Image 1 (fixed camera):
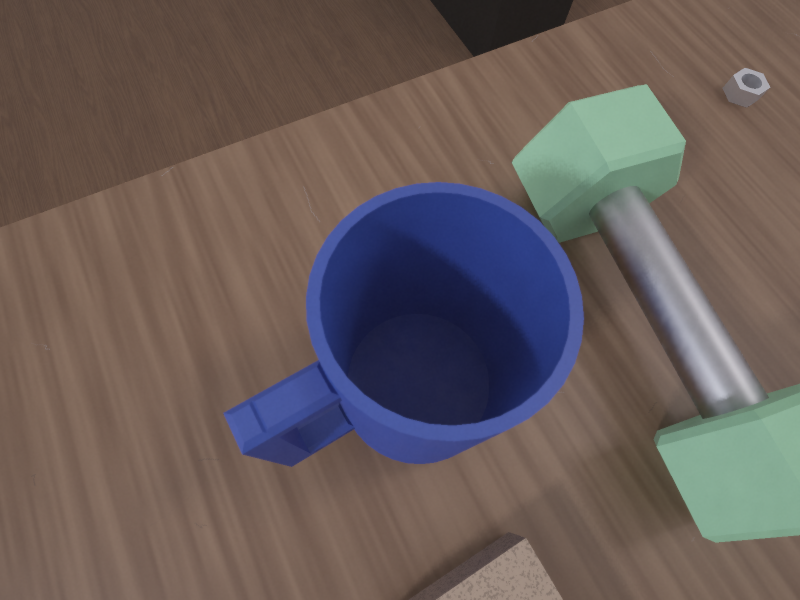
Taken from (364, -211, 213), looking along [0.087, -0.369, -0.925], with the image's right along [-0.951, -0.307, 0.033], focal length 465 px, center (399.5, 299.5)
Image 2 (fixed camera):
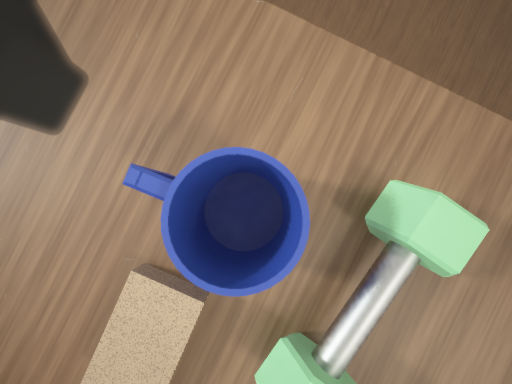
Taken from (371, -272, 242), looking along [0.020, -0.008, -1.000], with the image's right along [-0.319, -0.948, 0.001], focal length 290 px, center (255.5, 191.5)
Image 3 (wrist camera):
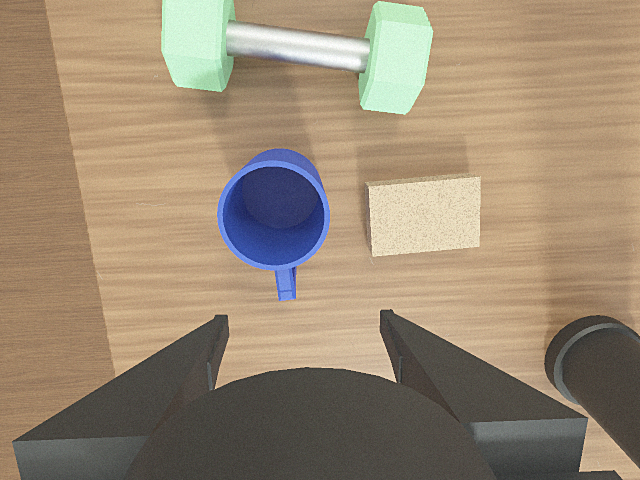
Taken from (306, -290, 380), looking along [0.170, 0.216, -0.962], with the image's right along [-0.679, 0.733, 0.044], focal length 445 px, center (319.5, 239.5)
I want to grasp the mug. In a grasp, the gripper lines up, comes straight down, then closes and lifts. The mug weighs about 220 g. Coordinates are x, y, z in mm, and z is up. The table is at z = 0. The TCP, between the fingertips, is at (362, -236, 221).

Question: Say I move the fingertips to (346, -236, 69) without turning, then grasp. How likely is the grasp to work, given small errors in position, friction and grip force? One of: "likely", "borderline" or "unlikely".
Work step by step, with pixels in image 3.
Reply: Open fingertips: (276, 211) and (359, 209)
Their height above the table: 69 mm
Way in: clear.
The fingers overlap it by 34 mm from their tips.
Width at the pads: 5 mm
Once gripped, the pads press on it about 5° from head-on.
Weight: about 220 g
Center of mass: (279, 208), 33 mm horizontally from the middle of where it's gripped
The pads can hold that.
Answer: likely

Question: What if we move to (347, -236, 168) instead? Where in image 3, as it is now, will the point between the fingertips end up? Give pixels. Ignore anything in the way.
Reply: (324, 254)

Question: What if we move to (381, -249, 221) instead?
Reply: (247, 334)
